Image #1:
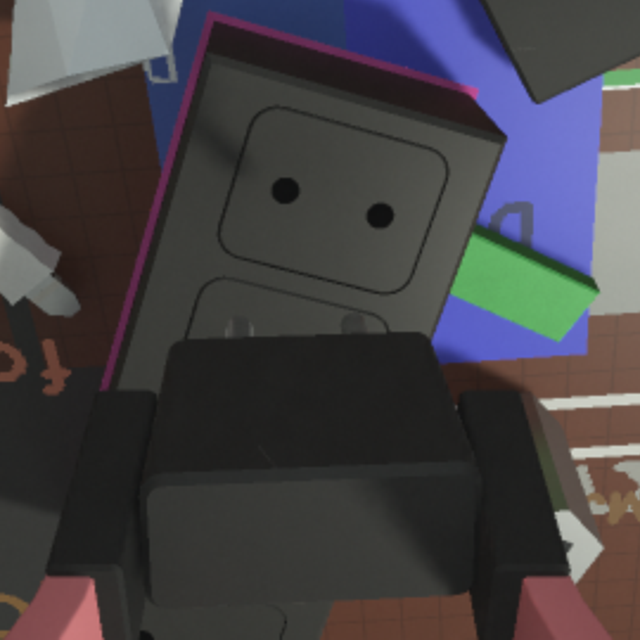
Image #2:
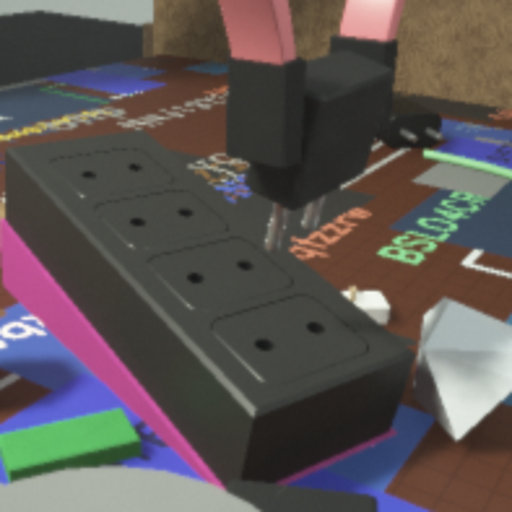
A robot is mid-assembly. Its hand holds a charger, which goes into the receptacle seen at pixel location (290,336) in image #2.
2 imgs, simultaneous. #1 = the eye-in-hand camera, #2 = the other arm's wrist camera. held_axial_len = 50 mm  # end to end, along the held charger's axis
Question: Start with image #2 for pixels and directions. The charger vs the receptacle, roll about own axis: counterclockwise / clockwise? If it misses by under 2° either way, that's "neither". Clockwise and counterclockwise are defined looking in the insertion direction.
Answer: Counterclockwise

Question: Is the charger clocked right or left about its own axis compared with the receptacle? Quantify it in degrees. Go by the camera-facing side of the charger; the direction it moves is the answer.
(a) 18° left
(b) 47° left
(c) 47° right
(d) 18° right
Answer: d

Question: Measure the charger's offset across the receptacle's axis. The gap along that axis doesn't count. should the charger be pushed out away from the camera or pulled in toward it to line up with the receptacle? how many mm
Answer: pulled in toward the camera, 12.5 mm

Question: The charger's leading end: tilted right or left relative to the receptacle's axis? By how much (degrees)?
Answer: 2° left

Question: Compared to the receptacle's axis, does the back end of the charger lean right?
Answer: Yes

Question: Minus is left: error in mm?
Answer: -6.1 mm

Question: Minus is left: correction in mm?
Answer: 6.1 mm
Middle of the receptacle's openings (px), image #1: (333, 203)
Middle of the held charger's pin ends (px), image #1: (296, 325)
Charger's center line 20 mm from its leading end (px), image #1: (301, 392)
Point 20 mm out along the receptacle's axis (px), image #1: (343, 249)
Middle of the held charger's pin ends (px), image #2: (290, 237)
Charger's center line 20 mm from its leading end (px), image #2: (307, 175)
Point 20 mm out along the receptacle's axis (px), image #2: (303, 278)
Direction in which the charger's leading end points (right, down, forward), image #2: [-0.19, 0.82, 0.55]
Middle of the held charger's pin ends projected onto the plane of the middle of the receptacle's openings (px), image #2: (275, 307)
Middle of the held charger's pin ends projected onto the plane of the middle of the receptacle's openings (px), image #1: (290, 258)

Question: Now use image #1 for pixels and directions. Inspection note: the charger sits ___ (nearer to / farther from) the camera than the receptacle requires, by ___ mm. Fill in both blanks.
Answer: Farther from, 9.8 mm

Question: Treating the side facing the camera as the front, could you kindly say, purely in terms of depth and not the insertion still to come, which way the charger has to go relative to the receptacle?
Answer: Toward the front
